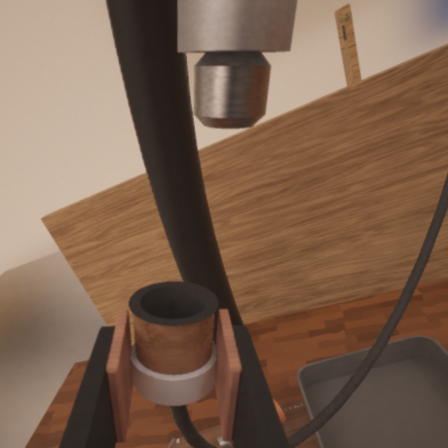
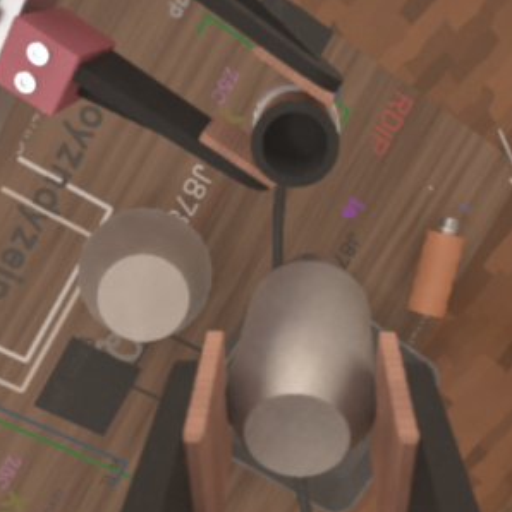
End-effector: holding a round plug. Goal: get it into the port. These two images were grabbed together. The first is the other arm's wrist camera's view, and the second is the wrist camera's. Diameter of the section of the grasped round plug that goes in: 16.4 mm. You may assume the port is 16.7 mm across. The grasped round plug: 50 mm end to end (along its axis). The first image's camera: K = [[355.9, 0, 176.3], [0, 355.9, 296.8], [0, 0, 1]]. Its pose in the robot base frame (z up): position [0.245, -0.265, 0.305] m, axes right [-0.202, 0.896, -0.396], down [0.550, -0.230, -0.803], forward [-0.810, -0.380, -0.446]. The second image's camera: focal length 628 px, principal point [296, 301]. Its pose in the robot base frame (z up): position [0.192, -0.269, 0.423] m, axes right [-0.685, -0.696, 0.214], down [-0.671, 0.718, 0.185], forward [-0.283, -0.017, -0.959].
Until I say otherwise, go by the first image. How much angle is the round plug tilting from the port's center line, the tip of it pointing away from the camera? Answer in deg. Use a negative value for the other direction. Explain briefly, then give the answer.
Tip at [228, 125]
20 mm back along its center line: [235, 15]
If it were straight, that would be at [235, 16]
The difference has a component of 1.7 px closer to the camera
At about 1.1 px/mm, that's 1.7 / 1.1 = 1.5 mm
Its back end leans asin(1.5 / 20) = 4° that way, so its tip points farther from the camera
Final answer: 4
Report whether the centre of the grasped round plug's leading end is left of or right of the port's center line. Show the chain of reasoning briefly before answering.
Tip at [228, 125], port at [173, 301]
Gap along the axis ≈ 39.0 mm
Pushed straight in, it lands at [218, 277]
Its miss has a component of 44.2 px right
Scale that way ≈ 3.74 px/mm
Offset = 44.2 / 3.74 = 11.8 mm
Final answer: Right
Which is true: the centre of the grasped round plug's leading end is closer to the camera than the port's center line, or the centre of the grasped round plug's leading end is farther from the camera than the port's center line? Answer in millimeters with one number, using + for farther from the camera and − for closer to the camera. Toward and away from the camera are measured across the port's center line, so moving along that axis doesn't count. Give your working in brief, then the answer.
The first image: tip at [228, 125], port at [173, 301]
The second image: tip at [312, 284], port at [295, 145]
Let g be the gap along the axis, d the offset away from the first image's camera, and s the offset to the right in the first image
s ≈ 11.8 mm
In the first image it looks 40.7 mm out along the axis: 0.87 g + 0.49 d - 0.04 s = 40.7
In the second image it looks 4.8 mm across the axis (right is positive): 0.81 d - 0.59 s = 4.8
Solving: g = 39.1 mm, d = 14.5 mm
Final answer: 14.5
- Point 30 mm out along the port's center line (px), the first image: [172, 176]
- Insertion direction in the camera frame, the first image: [0.00, 0.88, 0.48]
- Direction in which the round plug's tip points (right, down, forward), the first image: [0.00, 0.84, 0.55]
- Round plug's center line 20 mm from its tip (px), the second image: [307, 331]
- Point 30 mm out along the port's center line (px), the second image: [293, 187]
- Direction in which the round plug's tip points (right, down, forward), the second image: [0.07, -0.47, 0.88]
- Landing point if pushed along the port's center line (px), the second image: [310, 213]
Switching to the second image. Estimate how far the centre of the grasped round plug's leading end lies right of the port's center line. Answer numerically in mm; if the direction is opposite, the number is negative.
4.0
